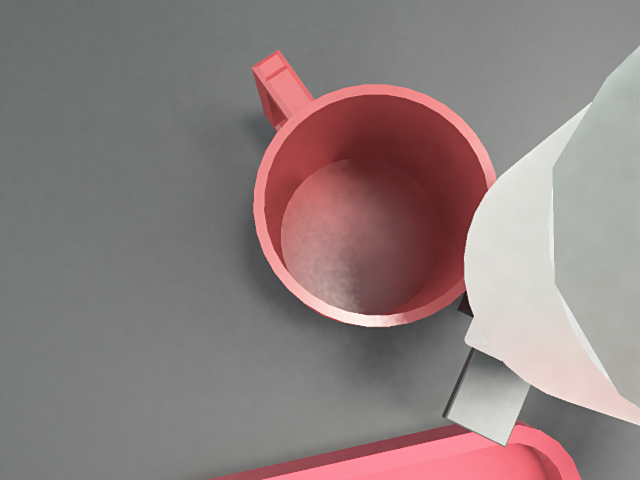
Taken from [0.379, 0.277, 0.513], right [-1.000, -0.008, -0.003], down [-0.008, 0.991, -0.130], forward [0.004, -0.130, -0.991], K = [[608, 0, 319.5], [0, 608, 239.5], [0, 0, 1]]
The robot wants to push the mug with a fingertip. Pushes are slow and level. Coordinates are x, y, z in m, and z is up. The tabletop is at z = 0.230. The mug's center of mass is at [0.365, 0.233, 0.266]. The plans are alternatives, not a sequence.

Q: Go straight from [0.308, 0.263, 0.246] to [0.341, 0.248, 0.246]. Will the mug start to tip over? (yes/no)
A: no

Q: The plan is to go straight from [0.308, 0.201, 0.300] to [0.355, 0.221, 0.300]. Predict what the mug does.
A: It slides, and turns counterclockwise by about 15° (seen from above).

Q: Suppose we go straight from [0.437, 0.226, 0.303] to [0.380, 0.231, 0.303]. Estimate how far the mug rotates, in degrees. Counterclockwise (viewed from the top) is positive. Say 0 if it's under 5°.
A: 0

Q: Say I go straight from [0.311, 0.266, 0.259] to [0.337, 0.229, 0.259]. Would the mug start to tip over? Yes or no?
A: No

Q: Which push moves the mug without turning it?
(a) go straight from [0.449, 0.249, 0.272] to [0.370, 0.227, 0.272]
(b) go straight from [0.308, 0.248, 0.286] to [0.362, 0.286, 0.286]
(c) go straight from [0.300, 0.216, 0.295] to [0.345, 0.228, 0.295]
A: (c)
